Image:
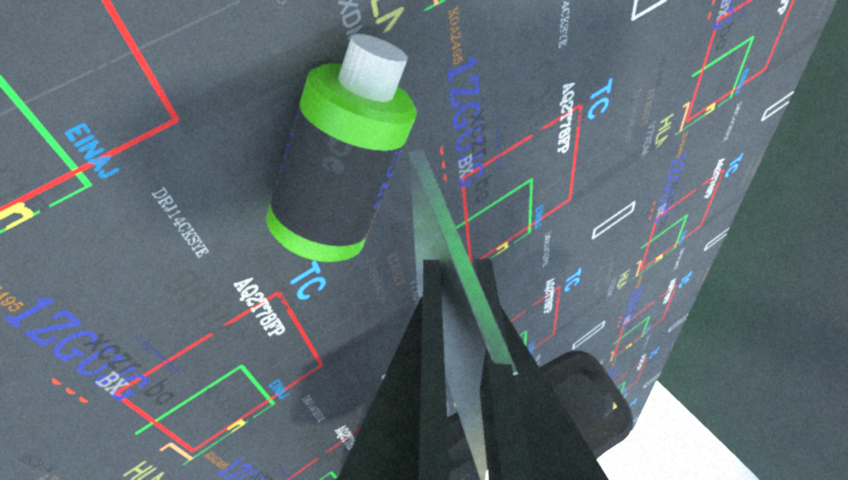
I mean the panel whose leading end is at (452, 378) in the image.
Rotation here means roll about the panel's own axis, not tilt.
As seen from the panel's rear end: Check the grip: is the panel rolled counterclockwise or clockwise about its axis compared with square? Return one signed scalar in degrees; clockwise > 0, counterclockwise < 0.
-15
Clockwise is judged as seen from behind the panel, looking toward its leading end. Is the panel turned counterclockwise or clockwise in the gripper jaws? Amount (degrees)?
15° counterclockwise
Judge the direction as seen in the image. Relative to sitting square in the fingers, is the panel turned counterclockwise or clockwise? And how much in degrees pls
15° counterclockwise
